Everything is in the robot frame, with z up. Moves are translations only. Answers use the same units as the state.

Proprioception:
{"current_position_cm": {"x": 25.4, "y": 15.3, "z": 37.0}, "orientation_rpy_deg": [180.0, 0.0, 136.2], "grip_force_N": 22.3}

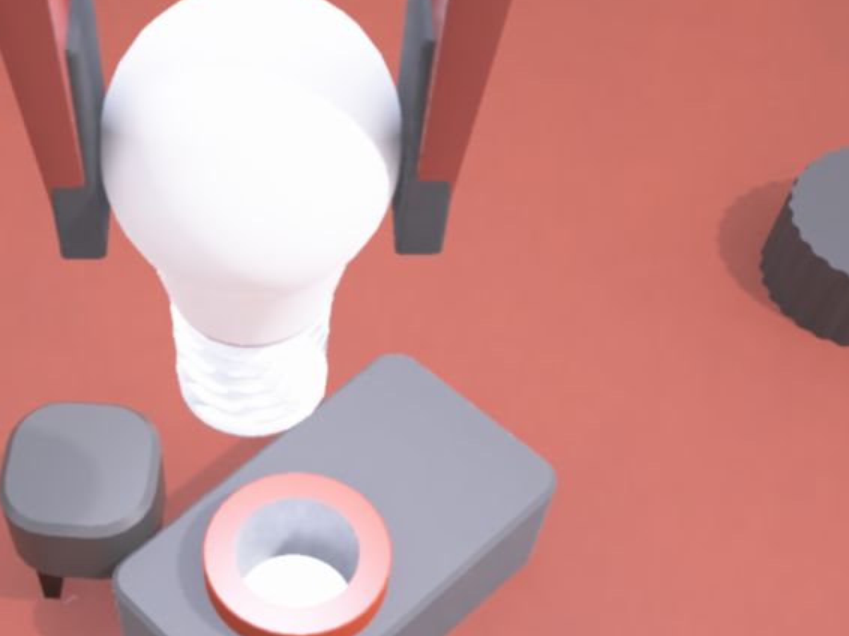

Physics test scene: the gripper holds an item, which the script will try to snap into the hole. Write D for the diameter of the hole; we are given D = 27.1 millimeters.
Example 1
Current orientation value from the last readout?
[180.0, 0.0, 136.2]
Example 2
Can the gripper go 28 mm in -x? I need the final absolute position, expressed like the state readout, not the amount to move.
{"x": 22.6, "y": 15.3, "z": 37.0}
